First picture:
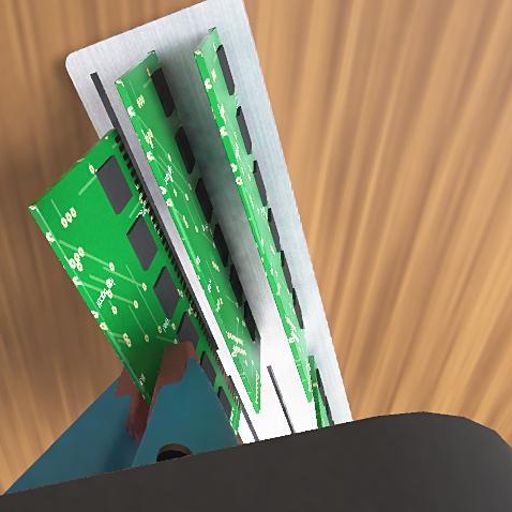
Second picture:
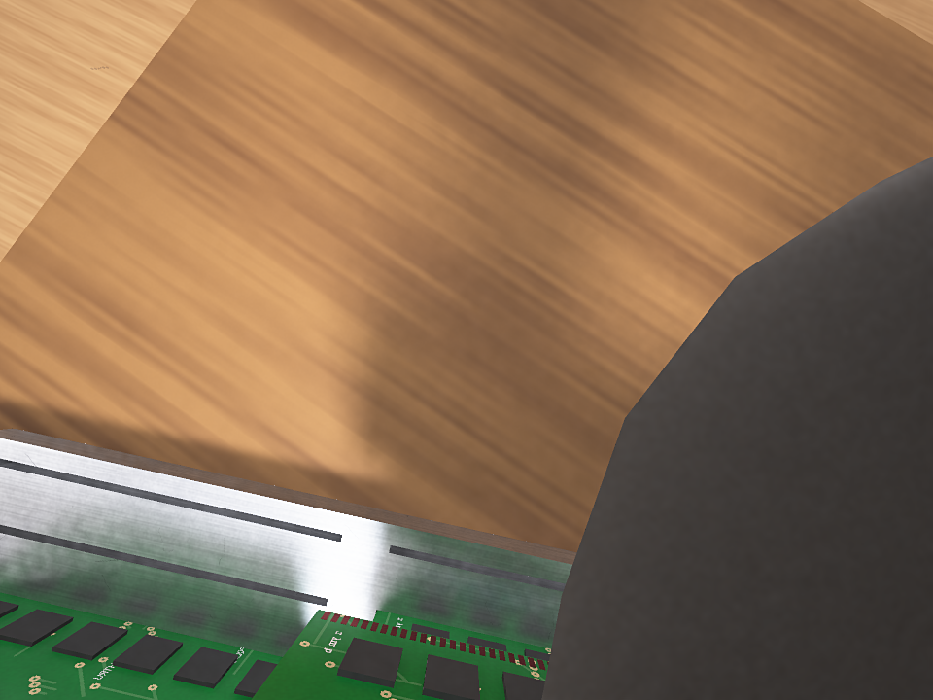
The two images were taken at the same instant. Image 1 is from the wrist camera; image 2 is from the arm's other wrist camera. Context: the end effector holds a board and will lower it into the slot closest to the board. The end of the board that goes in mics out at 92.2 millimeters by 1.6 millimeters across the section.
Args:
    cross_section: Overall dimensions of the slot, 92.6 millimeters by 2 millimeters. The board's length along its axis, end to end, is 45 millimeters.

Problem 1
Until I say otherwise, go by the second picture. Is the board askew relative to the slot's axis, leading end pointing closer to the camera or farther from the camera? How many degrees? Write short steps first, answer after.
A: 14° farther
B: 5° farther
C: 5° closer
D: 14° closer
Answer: If it were straight, the board would be seen about 32° from end-on
It's seen about 27° from end-on
Its back end leans 32 - 27 = 5° closer to the camera, so its leading end points farther from the camera
Final answer: B

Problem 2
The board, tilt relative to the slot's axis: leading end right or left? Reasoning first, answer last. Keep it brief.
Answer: Leading end at (538, 663)
10 mm back along its center line: (547, 692)
If it were straight, that would be at (546, 697)
The difference has a component of 2.5 px right
At about 5.53 px/mm, that's 2.5 / 5.53 = 0.5 mm
Its back end leans asin(0.5 / 10) = 3° that way, so its leading end points left
Final answer: left

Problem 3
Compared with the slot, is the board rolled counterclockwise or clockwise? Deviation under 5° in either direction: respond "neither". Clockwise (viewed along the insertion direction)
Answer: neither

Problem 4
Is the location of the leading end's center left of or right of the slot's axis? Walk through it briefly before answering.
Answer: Leading end at (538, 663), slot at (567, 588)
Gap along the axis ≈ 23.1 mm
Pushed straight in, it lands at (524, 605)
Its miss has a component of 45.8 px left
Scale that way ≈ 3.94 px/mm
Offset = 45.8 / 3.94 = 11.6 mm
Final answer: left

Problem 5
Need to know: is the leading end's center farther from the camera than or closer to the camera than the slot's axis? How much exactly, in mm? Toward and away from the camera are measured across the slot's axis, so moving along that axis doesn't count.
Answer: 0.5 mm farther

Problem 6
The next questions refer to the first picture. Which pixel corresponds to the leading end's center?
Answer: (188, 294)

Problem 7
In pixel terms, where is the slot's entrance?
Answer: (166, 236)

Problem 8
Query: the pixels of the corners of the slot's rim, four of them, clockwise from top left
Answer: (93, 82), (100, 80), (217, 345), (212, 346)

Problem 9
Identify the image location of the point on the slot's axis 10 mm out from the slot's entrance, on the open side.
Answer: (161, 250)

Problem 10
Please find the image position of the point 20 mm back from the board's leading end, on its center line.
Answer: (174, 336)

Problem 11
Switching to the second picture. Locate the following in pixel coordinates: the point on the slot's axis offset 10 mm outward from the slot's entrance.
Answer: (576, 608)

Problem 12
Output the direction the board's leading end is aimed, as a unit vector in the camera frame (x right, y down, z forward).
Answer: [-0.01, 0.16, 0.99]

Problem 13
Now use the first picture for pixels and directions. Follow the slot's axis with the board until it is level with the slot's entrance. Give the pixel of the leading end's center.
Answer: (196, 258)

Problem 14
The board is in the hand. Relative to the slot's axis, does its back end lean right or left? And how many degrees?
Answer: 4° left

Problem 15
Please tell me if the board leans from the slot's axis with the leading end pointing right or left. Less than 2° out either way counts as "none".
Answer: right
